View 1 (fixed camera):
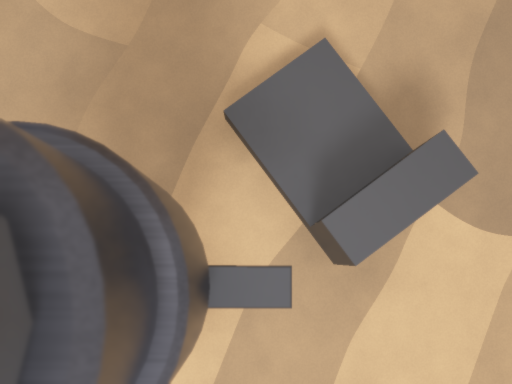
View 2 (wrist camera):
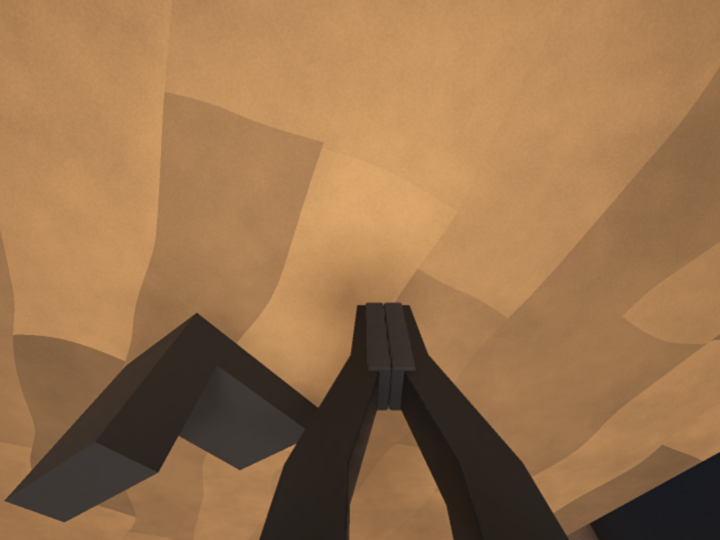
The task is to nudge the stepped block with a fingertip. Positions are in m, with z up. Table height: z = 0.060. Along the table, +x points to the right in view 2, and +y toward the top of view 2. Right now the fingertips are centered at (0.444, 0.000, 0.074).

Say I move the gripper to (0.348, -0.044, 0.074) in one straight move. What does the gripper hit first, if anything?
The stepped block

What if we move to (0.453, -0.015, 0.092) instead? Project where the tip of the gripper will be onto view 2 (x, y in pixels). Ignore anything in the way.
(407, 382)
